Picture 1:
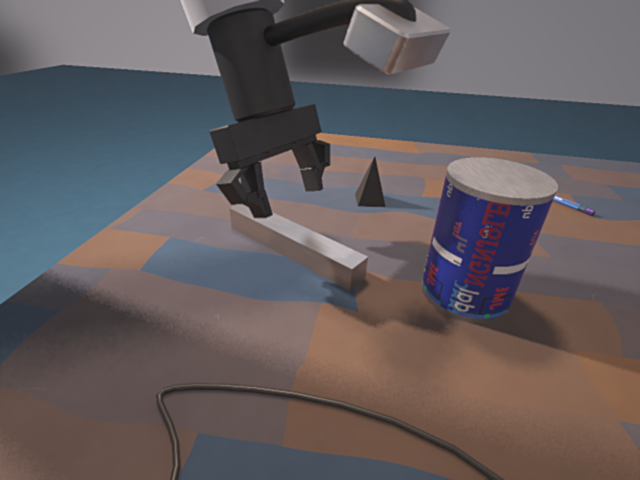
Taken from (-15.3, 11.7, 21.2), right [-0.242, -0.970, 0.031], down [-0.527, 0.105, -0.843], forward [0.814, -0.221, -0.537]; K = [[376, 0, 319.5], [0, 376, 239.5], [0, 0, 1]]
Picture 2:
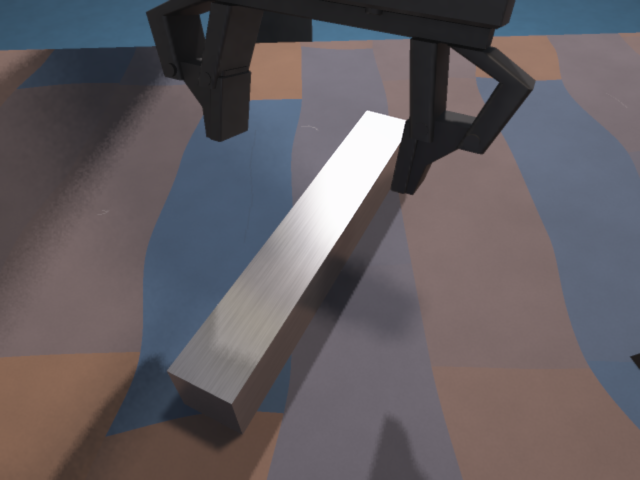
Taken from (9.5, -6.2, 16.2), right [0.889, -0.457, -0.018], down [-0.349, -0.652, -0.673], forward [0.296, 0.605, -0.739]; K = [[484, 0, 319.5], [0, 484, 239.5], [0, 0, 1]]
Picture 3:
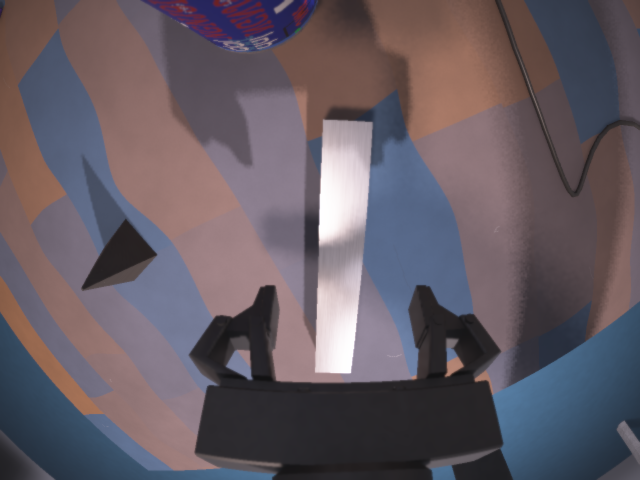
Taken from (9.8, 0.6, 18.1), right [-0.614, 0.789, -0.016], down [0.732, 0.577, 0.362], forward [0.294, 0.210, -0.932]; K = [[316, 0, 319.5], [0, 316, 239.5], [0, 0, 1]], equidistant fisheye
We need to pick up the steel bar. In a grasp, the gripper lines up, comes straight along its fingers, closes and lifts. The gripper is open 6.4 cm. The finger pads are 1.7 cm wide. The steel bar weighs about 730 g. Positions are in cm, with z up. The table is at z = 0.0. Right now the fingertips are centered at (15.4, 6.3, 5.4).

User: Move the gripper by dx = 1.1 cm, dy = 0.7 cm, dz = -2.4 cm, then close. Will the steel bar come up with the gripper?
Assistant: No.

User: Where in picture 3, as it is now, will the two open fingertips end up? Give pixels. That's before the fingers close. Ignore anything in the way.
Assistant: (282, 295) and (395, 294)

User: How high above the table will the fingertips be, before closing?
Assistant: 3.0 cm

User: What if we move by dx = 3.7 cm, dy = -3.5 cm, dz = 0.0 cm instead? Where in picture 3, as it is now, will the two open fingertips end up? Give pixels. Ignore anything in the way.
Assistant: (184, 306) and (307, 311)

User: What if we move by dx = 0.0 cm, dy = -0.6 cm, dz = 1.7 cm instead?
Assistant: (261, 311) and (411, 311)

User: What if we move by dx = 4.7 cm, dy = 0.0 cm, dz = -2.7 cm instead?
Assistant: (241, 324) and (345, 326)
